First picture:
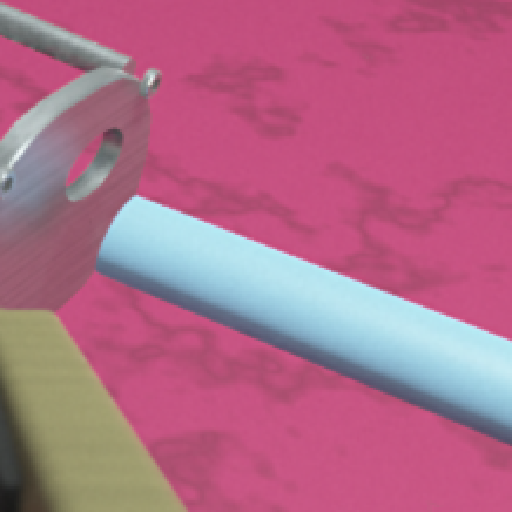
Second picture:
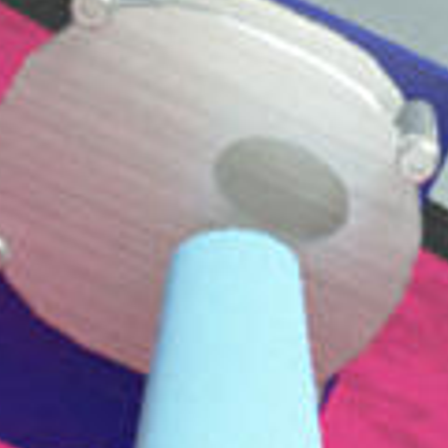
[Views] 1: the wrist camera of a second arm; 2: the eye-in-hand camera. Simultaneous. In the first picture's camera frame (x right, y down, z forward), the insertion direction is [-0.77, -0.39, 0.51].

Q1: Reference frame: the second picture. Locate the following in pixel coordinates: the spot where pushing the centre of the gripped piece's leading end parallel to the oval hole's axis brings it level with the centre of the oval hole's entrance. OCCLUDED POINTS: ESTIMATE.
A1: (238, 258)
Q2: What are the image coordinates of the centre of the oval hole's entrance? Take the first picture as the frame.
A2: (94, 164)
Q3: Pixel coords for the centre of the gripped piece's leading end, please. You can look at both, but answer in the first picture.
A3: (118, 234)
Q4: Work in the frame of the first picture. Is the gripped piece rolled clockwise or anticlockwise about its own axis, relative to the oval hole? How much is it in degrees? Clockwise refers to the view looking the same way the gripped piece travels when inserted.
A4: anticlockwise, 23°
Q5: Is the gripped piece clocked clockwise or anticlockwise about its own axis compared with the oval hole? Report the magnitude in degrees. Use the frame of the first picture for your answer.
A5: anticlockwise, 23°
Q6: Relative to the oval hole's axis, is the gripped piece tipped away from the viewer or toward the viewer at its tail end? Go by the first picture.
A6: away
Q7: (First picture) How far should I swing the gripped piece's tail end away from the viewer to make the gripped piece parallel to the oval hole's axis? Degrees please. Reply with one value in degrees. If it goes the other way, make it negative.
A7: -3
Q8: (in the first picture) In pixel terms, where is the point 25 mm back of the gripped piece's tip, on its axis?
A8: (269, 295)
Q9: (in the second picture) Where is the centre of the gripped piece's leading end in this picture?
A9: (233, 271)
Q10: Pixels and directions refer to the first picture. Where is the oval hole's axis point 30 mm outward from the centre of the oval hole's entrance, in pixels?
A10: (269, 246)
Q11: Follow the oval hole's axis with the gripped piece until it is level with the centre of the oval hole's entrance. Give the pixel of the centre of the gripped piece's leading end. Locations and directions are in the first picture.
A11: (81, 217)
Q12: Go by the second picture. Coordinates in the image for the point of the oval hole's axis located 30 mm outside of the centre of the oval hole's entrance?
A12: (260, 244)
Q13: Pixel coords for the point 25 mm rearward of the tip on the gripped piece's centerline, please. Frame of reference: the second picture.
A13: (231, 330)
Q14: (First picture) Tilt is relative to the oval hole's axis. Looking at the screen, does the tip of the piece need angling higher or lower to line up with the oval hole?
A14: Higher
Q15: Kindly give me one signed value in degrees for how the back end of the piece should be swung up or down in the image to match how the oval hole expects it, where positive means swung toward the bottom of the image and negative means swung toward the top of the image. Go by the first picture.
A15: +4°
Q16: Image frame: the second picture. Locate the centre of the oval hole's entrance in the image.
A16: (281, 189)
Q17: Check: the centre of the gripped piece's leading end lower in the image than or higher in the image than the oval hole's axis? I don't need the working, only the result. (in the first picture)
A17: lower
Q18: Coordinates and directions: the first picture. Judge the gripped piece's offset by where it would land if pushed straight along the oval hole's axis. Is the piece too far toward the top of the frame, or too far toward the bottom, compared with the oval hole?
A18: Too far toward the bottom
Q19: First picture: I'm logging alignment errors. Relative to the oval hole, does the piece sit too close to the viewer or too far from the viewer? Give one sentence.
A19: It sits too far from the viewer.
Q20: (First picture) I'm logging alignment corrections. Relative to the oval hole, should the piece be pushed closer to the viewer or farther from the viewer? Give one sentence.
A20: It should be pushed closer to the viewer.
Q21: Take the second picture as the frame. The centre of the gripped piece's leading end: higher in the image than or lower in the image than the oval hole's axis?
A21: lower
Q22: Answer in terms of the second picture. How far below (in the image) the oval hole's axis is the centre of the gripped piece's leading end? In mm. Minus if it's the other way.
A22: 8.1
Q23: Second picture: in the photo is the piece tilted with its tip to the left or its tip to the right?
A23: left
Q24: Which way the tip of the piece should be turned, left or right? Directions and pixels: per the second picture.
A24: It should be turned to the right.
